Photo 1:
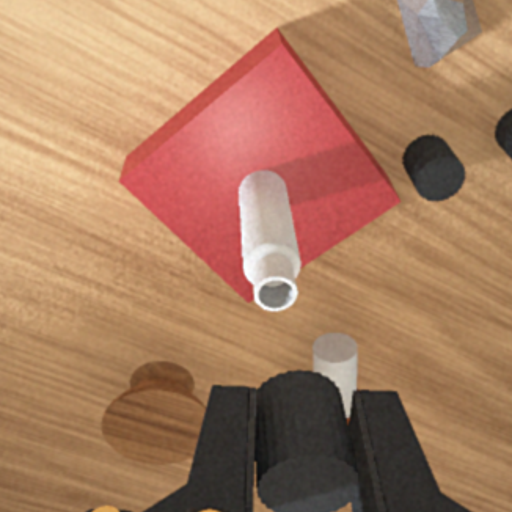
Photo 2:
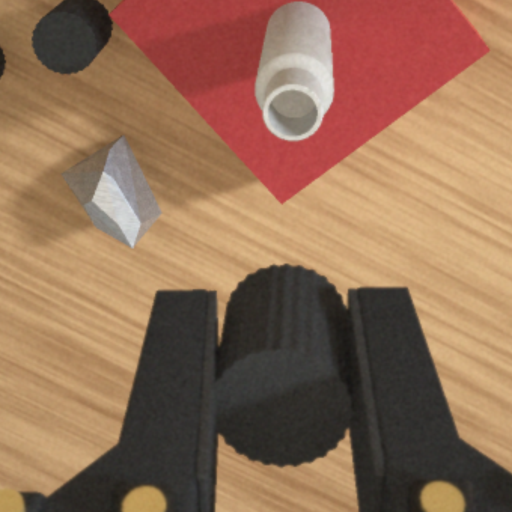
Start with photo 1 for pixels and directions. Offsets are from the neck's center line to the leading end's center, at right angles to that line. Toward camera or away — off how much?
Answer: 13.3 mm toward the camera.

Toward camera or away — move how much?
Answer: 13.3 mm away from the camera.

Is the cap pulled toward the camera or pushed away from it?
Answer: pulled

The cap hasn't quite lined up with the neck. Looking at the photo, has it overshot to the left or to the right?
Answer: It has overshot to the right.

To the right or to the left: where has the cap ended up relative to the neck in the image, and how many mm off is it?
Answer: To the right, 1.5 mm
